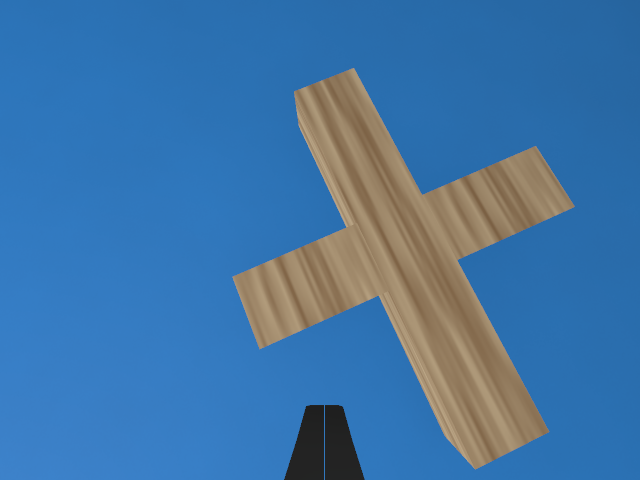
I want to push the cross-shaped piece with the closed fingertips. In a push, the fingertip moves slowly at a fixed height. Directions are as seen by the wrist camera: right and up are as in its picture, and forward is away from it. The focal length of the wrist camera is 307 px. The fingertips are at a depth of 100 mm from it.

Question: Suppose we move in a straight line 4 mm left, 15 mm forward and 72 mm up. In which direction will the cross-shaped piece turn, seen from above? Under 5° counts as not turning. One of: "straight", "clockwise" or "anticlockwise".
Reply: clockwise

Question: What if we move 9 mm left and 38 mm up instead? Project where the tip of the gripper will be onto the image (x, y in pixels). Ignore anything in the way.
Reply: [298, 295]
